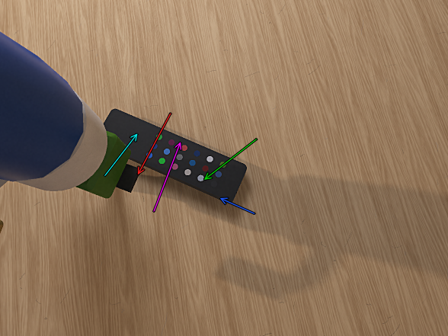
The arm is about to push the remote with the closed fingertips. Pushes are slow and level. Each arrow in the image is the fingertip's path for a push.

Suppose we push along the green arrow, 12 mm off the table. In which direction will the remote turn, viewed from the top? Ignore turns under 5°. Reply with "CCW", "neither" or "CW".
CW
